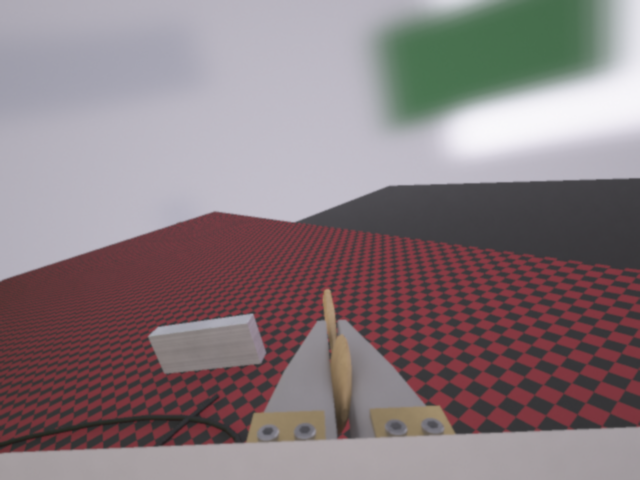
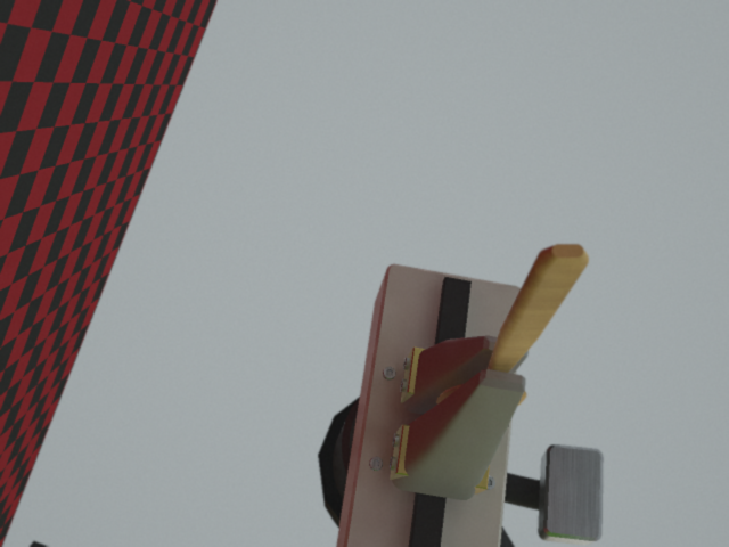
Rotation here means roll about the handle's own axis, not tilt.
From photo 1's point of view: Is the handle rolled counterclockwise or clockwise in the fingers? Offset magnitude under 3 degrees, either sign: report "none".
Clockwise
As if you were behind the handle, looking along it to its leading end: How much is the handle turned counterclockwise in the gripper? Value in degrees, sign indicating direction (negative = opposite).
-9
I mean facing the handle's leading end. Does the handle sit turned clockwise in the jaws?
No
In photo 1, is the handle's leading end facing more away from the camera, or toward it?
Away
